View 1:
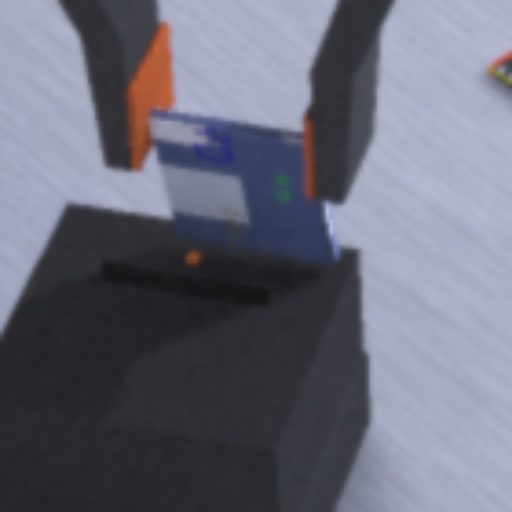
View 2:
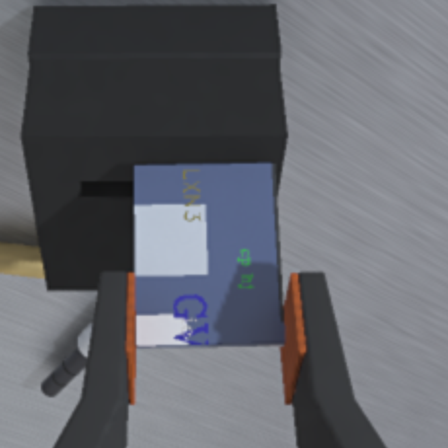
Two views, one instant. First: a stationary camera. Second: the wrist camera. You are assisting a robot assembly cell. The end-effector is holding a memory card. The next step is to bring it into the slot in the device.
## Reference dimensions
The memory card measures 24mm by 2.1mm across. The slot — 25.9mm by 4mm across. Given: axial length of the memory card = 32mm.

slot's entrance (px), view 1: (182, 282)
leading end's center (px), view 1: (258, 245)
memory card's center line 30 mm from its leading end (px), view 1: (233, 134)
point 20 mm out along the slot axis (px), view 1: (174, 176)
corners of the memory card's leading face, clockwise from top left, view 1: (181, 225), (339, 253), (336, 265), (177, 237)
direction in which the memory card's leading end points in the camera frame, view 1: [0.08, 0.54, 0.84]
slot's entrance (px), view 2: (151, 190)
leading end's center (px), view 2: (204, 166)
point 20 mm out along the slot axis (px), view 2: (150, 277)
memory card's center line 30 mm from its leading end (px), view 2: (210, 334)
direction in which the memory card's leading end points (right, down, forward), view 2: [-0.01, -0.96, 0.27]
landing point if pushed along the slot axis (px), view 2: (204, 157)
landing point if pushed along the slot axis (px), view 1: (259, 256)
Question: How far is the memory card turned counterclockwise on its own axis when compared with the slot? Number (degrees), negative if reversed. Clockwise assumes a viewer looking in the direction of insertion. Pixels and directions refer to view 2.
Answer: 0
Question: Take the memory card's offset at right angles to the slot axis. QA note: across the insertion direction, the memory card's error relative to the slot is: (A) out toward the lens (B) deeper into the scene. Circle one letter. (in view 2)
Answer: A
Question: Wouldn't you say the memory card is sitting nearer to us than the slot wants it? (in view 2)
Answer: Yes
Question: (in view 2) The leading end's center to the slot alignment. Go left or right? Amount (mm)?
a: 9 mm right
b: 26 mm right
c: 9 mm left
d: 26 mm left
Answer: c
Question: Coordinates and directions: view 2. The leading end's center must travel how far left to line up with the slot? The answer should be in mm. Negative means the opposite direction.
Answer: 9
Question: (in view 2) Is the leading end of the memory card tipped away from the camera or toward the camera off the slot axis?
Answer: toward
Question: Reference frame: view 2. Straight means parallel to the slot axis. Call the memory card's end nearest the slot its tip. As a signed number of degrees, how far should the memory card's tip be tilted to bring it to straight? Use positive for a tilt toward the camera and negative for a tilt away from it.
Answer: -18°
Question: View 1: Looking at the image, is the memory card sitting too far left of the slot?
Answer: No
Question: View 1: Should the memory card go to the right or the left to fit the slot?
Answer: It should go to the left.
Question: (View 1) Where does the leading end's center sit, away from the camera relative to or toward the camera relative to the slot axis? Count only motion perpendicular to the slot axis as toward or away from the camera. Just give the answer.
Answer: away
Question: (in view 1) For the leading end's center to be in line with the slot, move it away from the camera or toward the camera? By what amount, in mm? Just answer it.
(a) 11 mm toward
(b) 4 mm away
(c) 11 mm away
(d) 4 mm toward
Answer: d
